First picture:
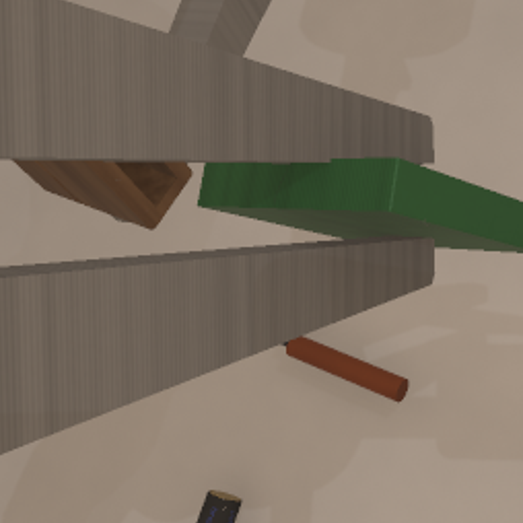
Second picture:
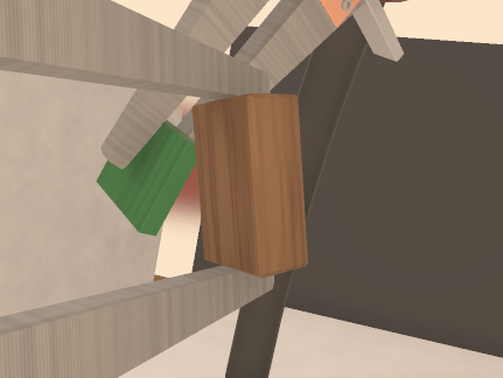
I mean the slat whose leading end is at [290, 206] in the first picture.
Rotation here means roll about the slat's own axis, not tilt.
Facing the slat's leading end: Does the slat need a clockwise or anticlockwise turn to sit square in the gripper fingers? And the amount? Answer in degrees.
Clockwise, 13 degrees
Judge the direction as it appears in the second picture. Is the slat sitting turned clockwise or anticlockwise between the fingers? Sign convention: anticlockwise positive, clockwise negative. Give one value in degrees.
13
